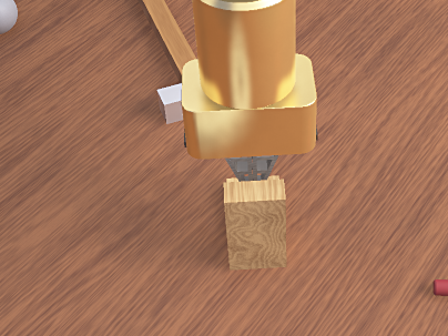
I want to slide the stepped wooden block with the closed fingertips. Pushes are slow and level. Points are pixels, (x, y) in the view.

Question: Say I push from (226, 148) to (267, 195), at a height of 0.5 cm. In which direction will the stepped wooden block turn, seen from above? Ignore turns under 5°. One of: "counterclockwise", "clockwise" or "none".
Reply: clockwise
